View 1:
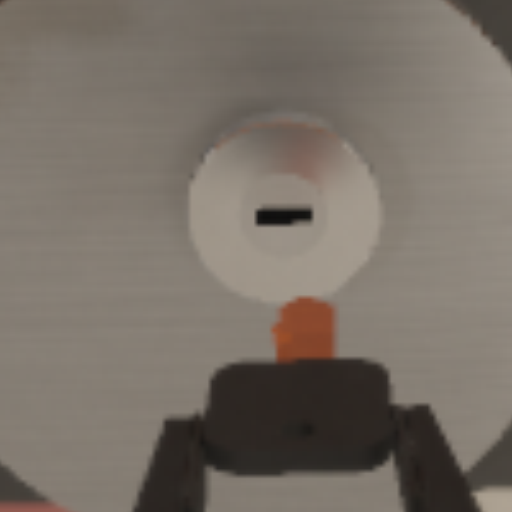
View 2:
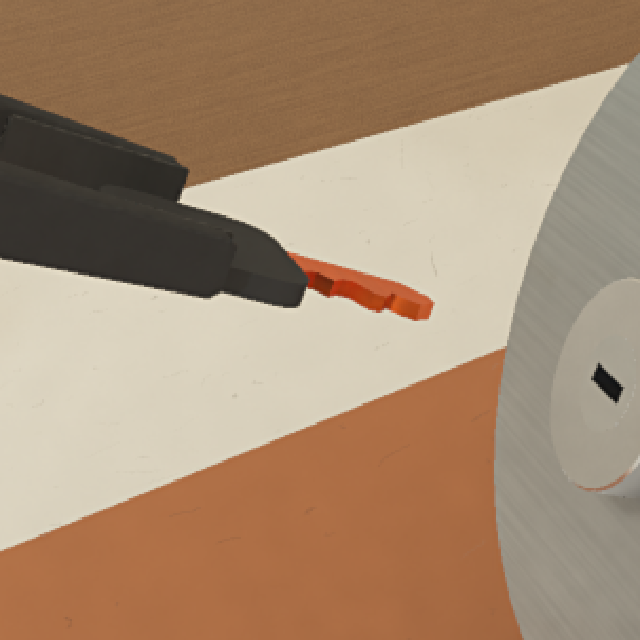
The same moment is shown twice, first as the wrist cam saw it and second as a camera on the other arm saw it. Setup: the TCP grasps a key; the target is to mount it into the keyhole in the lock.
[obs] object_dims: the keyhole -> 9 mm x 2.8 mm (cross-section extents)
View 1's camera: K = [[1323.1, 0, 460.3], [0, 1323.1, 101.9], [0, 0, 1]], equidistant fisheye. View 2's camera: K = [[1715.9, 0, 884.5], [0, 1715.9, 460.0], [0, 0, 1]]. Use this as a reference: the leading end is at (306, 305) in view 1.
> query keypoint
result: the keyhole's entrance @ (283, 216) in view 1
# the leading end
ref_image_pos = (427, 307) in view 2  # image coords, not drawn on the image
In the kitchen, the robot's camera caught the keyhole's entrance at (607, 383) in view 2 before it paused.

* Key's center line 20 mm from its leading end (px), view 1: (302, 370)
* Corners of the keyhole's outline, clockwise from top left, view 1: (255, 208), (311, 206), (311, 223), (256, 225)
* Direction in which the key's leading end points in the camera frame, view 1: [-0.08, -0.28, 0.96]
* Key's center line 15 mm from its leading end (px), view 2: (325, 280)
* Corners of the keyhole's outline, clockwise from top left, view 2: (598, 362), (624, 387), (616, 405), (591, 379)
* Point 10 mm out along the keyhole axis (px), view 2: (548, 369)
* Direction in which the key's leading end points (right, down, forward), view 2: [0.71, 0.18, 0.68]
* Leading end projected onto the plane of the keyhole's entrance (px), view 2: (606, 353)
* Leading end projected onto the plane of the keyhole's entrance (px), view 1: (305, 235)

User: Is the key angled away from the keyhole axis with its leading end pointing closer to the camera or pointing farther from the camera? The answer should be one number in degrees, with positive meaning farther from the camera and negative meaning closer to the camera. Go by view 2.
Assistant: 2

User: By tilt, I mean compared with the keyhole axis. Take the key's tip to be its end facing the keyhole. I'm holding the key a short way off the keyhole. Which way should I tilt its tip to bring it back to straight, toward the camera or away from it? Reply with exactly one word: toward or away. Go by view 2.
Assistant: toward

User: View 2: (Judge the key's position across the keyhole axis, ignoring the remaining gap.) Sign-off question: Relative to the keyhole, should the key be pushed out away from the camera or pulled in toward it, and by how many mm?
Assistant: In toward the camera, 2.3 mm

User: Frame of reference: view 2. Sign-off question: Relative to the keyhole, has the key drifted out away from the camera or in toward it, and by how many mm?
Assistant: Out away from the camera, 2.3 mm

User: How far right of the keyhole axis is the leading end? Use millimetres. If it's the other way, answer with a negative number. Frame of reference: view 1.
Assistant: 3.7

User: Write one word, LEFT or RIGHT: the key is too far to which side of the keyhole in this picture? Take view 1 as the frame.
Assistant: RIGHT
